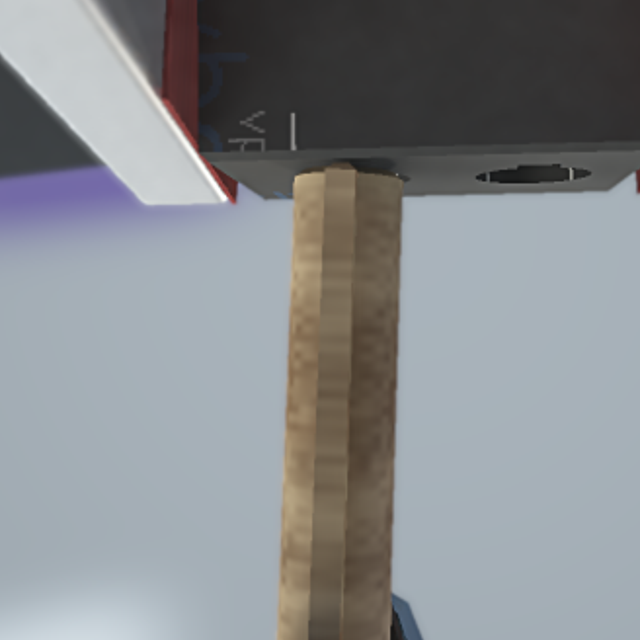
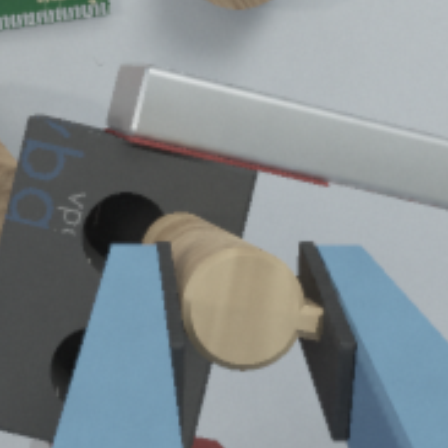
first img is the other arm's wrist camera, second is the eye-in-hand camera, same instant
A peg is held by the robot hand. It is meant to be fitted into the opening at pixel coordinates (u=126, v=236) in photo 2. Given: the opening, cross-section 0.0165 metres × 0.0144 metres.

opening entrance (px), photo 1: (353, 180)
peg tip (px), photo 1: (349, 173)
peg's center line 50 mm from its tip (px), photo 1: (334, 617)
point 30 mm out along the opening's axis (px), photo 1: (357, 423)
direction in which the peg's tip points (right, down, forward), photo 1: [0.03, -1.00, 0.09]
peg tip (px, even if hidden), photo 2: (180, 251)
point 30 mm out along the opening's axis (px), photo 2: (131, 263)
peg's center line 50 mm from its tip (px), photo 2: (220, 288)
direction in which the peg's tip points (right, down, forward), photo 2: [-0.02, 0.01, 1.00]
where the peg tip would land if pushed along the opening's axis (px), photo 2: (180, 251)
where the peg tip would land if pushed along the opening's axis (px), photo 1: (349, 169)
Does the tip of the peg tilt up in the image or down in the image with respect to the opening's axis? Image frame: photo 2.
down
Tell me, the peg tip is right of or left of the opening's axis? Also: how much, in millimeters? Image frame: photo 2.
right, 8.7 mm
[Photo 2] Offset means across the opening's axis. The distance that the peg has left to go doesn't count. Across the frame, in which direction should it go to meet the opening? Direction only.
left
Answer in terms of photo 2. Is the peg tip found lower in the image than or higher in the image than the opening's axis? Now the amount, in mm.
lower, 2.4 mm
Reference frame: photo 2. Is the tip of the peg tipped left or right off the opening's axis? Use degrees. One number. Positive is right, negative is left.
-1
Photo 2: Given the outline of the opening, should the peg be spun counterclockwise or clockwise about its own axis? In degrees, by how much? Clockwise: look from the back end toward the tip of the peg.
clockwise, 2°
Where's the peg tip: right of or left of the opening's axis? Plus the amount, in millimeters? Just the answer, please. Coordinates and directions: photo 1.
left, 0.4 mm
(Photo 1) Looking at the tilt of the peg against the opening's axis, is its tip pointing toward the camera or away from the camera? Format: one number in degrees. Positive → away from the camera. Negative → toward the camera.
0
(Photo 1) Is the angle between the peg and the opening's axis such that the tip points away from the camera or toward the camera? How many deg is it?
0°
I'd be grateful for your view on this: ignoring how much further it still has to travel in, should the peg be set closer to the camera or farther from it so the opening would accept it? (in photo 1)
farther
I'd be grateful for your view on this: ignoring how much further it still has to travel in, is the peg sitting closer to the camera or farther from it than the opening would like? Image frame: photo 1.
closer
